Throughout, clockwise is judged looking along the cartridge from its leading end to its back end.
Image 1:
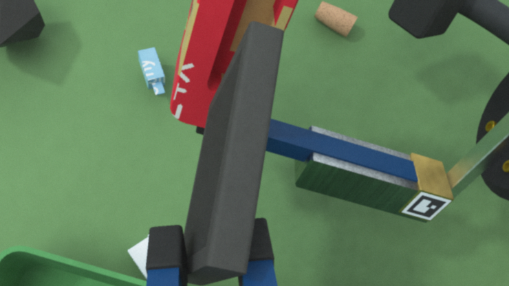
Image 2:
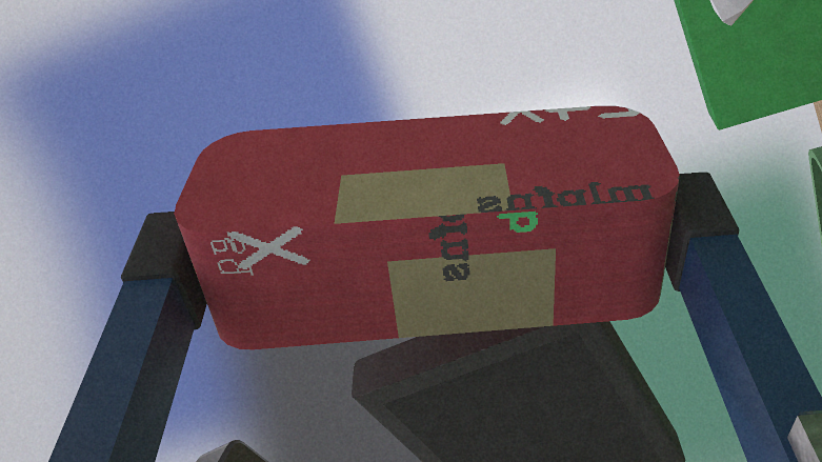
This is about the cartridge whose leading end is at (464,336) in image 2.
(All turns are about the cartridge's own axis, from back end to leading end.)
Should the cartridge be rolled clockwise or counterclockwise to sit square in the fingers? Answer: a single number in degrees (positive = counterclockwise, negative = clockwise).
-14.7
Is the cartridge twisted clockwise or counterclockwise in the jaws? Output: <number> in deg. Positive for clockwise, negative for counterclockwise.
-14.7
